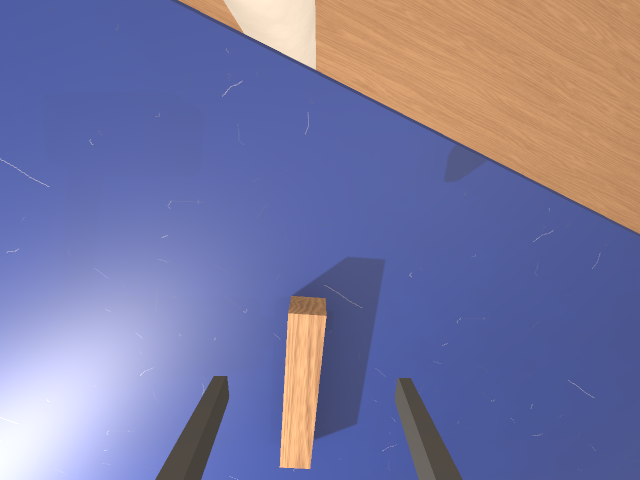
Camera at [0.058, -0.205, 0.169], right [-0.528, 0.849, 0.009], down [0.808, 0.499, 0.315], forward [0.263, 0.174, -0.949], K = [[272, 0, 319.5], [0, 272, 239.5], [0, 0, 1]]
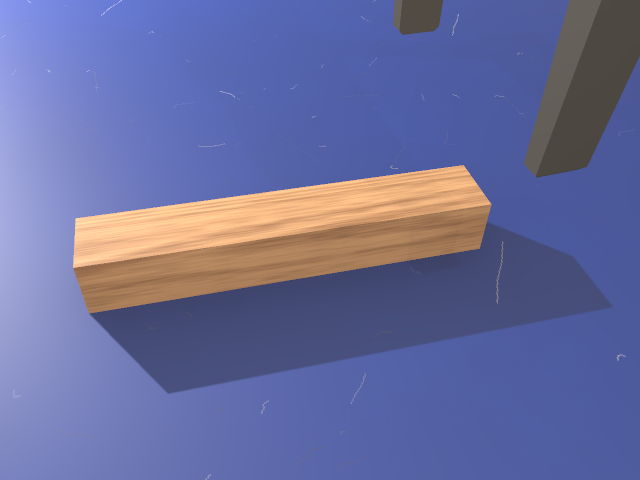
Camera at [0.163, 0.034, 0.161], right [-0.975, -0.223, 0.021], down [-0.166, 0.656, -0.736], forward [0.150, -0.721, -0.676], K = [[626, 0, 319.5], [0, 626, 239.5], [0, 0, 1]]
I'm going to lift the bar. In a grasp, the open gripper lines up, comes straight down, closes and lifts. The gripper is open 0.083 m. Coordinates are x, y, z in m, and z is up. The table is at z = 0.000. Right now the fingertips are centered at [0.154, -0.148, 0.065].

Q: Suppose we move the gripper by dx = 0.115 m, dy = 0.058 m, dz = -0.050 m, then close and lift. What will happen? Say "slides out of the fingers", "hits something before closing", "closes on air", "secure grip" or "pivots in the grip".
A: secure grip
